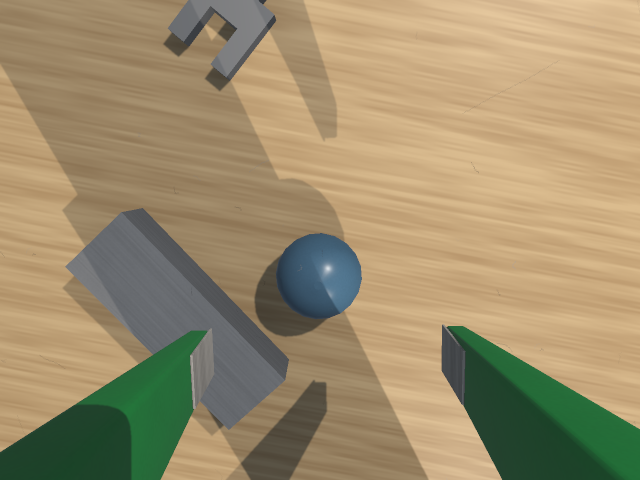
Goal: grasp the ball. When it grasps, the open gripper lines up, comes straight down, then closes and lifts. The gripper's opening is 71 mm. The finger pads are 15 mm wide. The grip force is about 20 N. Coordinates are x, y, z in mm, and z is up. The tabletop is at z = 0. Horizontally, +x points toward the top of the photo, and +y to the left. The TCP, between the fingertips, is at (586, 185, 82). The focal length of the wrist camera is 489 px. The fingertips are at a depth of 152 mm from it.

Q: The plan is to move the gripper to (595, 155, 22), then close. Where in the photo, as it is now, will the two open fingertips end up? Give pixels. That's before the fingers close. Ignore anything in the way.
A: (314, 281) and (480, 278)

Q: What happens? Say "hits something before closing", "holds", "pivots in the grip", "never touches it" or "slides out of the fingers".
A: hits something before closing
